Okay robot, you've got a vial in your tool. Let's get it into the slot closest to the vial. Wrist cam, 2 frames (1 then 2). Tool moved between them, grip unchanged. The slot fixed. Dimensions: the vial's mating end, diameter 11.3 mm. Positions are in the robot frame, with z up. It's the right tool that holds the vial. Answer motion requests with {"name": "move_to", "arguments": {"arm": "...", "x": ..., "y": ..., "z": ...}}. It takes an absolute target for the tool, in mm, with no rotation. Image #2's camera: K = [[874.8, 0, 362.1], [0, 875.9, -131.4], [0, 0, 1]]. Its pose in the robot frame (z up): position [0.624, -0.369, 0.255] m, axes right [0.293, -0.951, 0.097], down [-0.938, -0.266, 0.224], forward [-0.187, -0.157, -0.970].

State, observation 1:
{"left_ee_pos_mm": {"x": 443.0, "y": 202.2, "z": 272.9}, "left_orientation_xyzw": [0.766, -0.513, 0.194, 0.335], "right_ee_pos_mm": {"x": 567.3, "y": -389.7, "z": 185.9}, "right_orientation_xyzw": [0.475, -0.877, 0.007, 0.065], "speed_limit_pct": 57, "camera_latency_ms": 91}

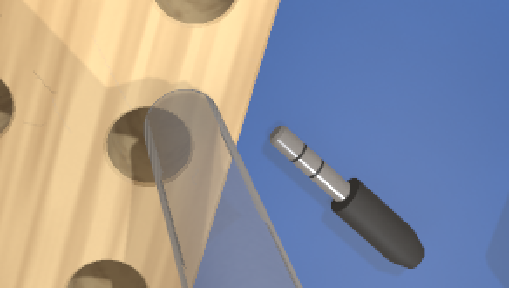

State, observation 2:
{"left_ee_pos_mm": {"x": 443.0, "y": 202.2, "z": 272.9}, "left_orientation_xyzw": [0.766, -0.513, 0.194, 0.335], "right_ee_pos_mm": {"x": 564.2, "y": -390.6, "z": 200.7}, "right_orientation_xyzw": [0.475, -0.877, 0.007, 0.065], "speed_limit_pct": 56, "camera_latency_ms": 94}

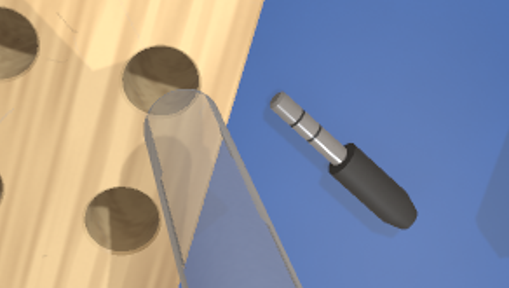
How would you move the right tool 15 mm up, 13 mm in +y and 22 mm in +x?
{"name": "move_to", "arguments": {"arm": "right", "x": 586.2, "y": -377.6, "z": 215.7}}
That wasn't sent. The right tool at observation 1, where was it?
{"x": 567.3, "y": -389.7, "z": 185.9}
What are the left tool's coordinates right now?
{"x": 443.0, "y": 202.2, "z": 272.9}
